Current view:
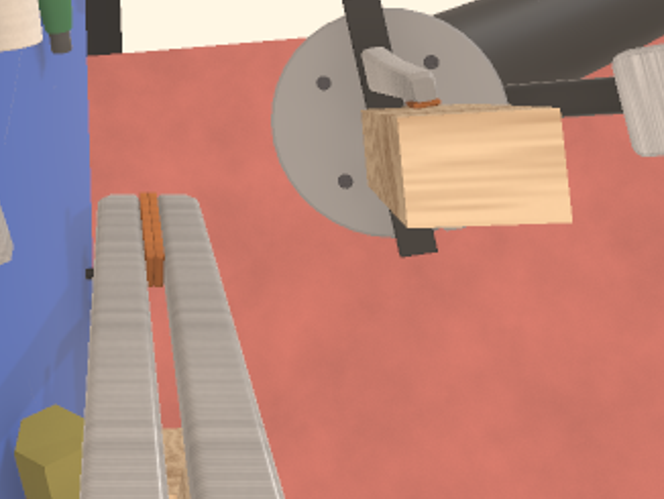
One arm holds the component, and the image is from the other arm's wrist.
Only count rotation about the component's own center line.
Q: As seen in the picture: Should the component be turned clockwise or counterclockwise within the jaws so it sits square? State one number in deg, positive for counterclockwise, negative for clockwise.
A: 7.4
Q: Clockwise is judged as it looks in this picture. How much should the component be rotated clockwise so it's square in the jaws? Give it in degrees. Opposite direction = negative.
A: -7.4
